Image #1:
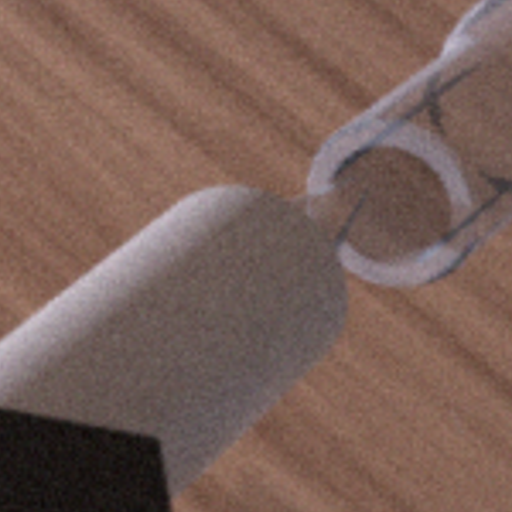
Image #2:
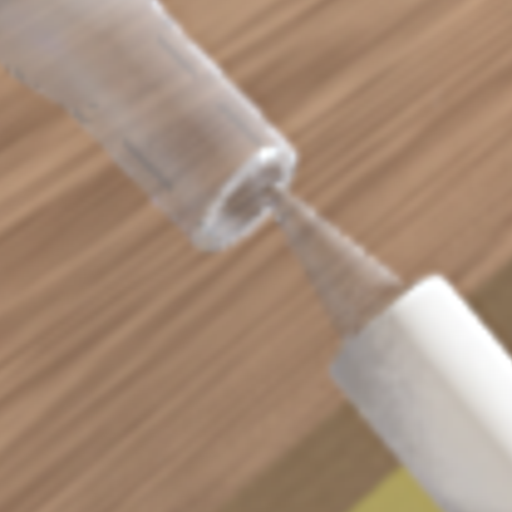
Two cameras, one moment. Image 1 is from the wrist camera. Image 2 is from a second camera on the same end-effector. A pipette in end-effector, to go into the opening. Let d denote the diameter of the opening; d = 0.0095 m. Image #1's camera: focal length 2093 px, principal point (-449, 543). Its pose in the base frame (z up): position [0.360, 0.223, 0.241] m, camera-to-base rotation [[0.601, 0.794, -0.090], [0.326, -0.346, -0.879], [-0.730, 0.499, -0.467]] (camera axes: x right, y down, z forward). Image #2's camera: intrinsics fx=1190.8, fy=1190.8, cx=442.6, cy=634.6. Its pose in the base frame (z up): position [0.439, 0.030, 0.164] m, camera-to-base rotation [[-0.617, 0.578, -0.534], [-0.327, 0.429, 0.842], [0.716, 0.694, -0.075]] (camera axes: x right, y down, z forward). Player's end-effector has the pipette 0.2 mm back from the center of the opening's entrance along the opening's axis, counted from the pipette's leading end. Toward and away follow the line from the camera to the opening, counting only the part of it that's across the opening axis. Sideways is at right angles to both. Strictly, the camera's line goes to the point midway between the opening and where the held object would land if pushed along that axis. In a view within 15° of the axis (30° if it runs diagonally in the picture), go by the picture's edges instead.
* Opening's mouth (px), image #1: (388, 206)
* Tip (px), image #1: (356, 188)
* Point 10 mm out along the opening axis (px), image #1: (320, 260)
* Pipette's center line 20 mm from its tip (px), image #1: (231, 296)
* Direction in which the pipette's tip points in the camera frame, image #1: [0.66, -0.47, 0.59]
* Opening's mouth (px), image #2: (248, 202)
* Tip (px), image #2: (269, 187)
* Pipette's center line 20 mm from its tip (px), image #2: (399, 344)
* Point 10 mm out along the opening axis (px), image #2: (317, 276)
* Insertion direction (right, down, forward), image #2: [-0.69, -0.73, 0.00]
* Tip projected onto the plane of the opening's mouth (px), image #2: (267, 186)
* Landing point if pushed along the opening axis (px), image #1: (358, 187)

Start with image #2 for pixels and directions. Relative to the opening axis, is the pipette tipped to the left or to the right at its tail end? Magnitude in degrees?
4° left

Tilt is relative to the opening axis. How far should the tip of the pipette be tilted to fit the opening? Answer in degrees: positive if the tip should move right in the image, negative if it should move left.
-4°

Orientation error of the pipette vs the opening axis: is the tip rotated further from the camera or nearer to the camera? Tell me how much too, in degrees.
1° nearer

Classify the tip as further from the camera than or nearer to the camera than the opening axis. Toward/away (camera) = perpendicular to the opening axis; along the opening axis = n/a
Further
